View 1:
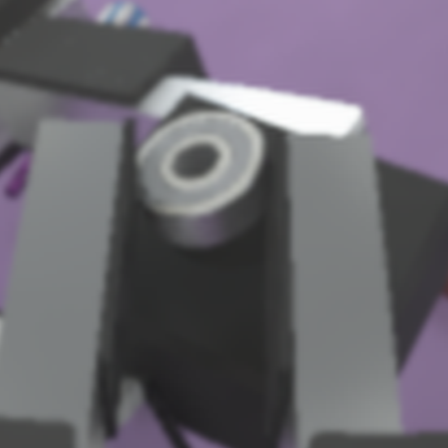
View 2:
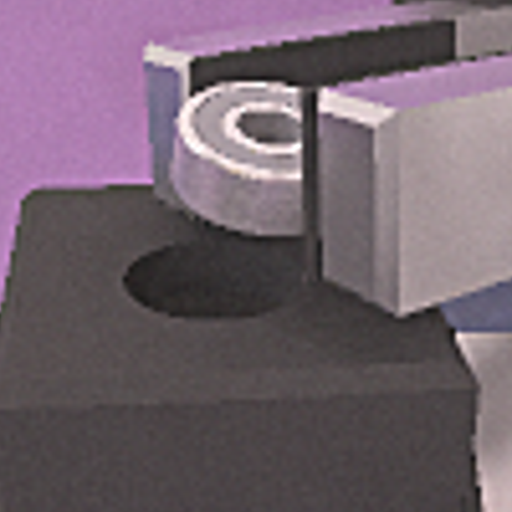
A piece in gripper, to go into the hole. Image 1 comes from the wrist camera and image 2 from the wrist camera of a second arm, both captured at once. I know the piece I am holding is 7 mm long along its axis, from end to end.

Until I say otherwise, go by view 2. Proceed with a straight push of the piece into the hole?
Not yet. Tilt the piece's tail end 7 degrees left and 12 degrees away from the camera, pivoting on its leading end. Move the piece 4.9 mm left and 0.7 mm toward the camera. Then push it straight in.
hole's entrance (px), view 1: [229, 217]
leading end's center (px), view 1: [210, 192]
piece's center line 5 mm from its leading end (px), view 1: [199, 168]
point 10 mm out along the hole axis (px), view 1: [226, 171]
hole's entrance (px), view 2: [214, 277]
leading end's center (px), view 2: [261, 181]
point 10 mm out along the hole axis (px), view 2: [214, 189]
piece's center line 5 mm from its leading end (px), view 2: [268, 140]
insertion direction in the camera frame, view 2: [0.00, 0.89, 0.45]
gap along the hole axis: 10.6 mm
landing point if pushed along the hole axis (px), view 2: [260, 275]
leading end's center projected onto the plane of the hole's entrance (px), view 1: [214, 240]
